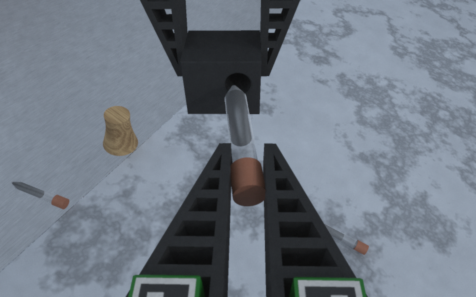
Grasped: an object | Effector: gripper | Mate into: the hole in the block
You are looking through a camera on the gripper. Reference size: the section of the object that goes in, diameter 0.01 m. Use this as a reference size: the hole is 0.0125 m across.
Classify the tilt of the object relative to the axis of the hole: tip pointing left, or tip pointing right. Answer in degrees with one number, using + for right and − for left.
-7
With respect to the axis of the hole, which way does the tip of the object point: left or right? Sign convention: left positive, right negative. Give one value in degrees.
7
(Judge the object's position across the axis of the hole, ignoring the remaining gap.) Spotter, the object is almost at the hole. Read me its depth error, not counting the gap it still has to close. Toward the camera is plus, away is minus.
-1.3 mm
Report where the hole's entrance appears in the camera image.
(237,85)
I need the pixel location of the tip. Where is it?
(233,87)
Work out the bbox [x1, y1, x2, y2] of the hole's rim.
[224, 73, 250, 95]
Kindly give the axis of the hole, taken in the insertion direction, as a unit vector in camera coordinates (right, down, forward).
[0.02, -0.70, 0.71]
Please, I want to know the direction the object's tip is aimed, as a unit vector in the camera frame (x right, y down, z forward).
[-0.09, -0.70, 0.71]
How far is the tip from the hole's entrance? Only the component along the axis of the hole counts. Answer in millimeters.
0.2 mm
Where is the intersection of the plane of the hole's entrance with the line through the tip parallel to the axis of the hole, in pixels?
(233,87)
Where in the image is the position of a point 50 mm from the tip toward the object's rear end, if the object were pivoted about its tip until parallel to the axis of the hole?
(229,164)
